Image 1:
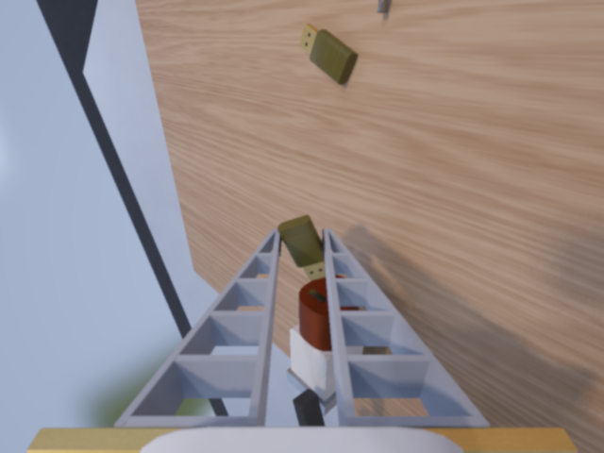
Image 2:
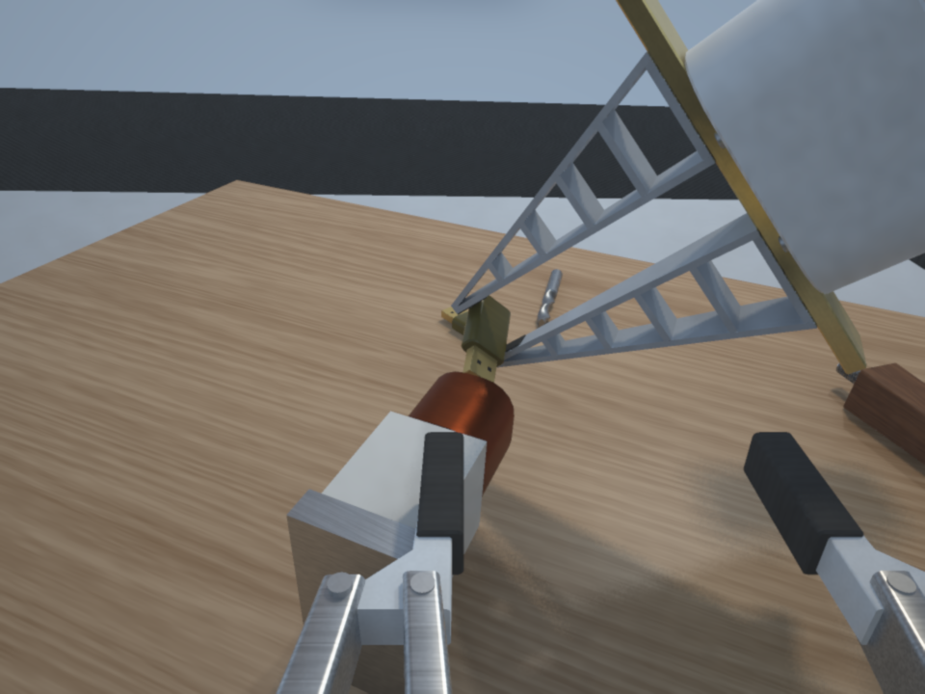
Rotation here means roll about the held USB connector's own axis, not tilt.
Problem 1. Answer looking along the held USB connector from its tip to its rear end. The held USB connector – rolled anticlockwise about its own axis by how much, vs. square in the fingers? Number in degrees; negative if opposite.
3

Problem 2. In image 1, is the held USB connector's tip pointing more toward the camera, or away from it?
away
